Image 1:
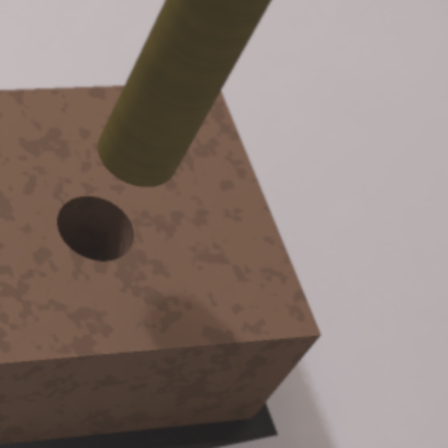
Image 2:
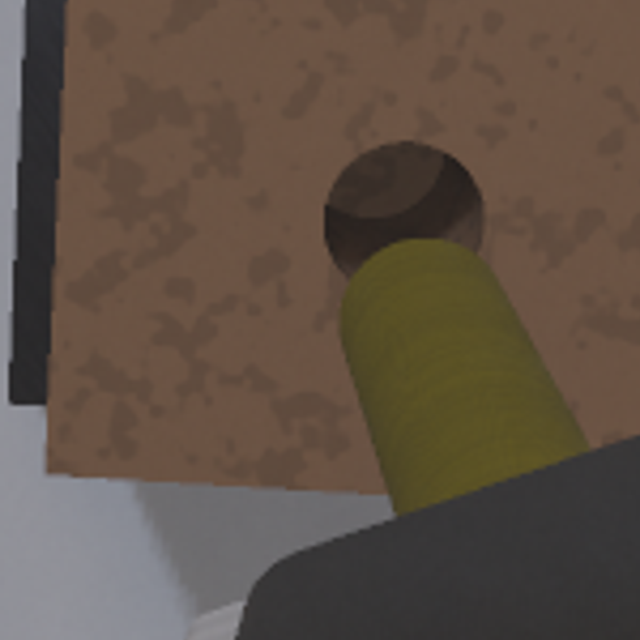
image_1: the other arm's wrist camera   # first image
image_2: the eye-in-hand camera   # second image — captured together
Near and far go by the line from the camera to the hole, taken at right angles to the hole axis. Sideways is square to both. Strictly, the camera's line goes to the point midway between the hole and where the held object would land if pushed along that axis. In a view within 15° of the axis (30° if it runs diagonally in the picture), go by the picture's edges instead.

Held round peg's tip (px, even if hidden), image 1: (134, 159)
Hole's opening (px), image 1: (95, 228)
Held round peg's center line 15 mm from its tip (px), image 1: (192, 48)
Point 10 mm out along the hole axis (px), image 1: (127, 167)
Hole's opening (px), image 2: (404, 222)
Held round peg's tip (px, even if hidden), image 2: (421, 317)
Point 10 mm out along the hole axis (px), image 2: (428, 277)
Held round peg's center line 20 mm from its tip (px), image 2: (485, 464)
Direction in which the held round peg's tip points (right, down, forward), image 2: [-0.17, -0.39, 0.91]
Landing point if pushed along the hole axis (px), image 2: (392, 243)
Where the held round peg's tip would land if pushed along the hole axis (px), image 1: (94, 237)
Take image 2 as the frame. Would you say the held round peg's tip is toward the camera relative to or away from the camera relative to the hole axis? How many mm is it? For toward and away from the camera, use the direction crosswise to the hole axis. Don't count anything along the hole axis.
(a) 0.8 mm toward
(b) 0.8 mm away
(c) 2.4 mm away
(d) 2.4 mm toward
b
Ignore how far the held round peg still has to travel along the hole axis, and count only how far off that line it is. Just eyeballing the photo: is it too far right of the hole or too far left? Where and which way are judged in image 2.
It's too far left.
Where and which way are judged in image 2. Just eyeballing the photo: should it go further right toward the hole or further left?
It should go further right.
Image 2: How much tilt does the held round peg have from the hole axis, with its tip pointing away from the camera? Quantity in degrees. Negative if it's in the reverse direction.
0.3
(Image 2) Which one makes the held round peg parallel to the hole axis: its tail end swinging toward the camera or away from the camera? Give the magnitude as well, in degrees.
Away, 0.3°
